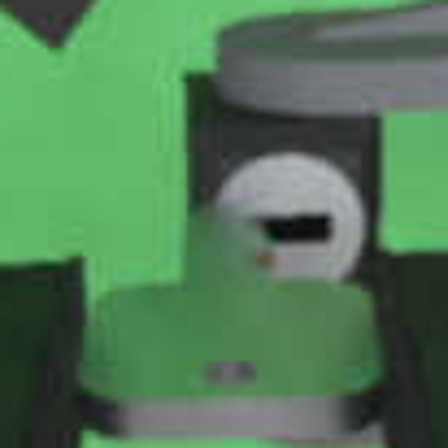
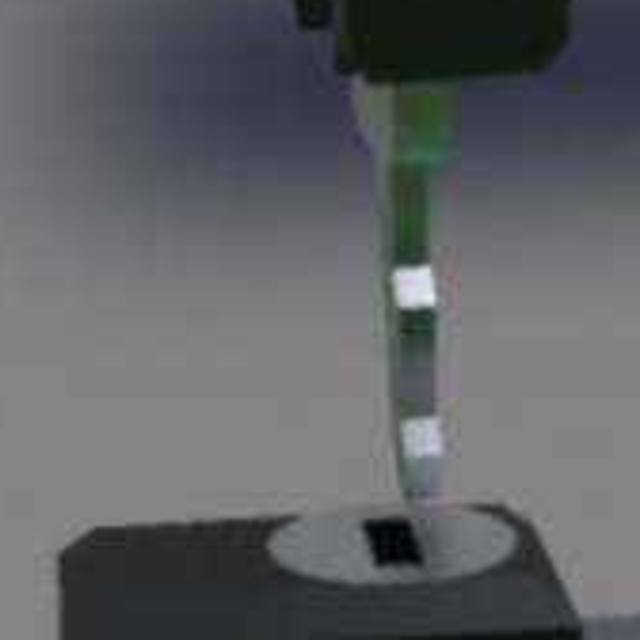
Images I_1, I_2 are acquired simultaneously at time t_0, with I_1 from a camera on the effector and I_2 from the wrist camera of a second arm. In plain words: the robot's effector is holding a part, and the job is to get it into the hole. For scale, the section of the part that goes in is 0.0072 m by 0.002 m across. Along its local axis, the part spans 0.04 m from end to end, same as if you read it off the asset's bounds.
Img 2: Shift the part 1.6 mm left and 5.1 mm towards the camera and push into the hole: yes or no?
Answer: No. Tilt the part's back end 3° towards the camera, pivoting on its tip. Then make that move, and push it straight in.
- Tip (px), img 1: (228, 211)
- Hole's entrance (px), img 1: (286, 229)
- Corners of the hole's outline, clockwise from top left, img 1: (239, 216), (332, 212), (332, 242), (239, 245)
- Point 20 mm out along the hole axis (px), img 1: (310, 315)
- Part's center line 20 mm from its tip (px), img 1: (229, 302)
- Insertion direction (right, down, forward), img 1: [-0.02, -0.36, 0.93]
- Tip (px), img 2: (420, 495)
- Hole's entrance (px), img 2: (392, 542)
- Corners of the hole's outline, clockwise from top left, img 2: (359, 520), (408, 517), (426, 565), (375, 568)
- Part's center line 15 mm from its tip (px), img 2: (405, 228)
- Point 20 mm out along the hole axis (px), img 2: (381, 179)
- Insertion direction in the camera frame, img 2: [0.06, 0.95, 0.30]
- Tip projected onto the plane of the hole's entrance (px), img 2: (420, 511)
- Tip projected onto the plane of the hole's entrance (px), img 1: (228, 207)
